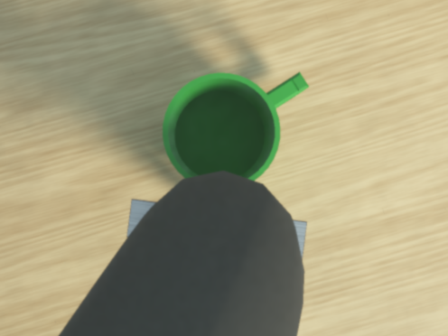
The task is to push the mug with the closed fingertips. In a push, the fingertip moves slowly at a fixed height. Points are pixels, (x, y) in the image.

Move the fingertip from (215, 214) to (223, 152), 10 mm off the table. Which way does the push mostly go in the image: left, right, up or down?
up

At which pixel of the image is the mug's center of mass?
(227, 129)

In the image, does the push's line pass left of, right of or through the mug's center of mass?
Through it

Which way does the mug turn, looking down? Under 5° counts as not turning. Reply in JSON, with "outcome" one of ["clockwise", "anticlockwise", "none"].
{"outcome": "none"}
